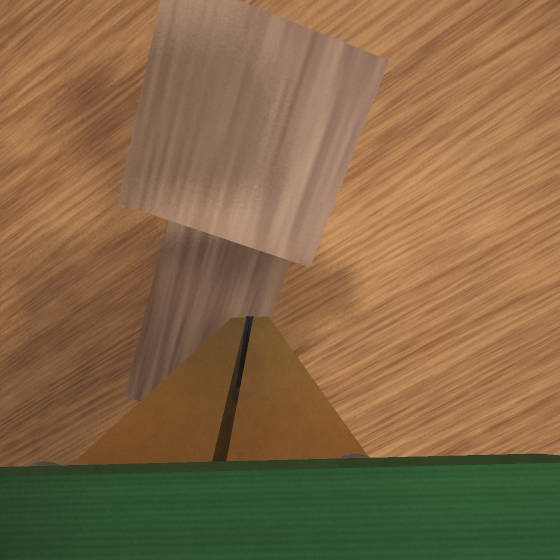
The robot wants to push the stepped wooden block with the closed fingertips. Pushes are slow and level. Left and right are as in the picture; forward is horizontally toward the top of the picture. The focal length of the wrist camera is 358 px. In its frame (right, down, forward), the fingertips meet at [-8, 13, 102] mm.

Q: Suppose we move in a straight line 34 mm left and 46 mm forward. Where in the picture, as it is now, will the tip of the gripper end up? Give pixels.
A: [110, 152]

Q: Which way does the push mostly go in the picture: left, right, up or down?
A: up

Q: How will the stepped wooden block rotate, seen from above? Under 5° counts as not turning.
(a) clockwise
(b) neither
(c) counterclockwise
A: a

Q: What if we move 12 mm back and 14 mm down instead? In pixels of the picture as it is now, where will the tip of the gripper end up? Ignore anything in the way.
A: [255, 339]

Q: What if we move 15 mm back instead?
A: [252, 370]
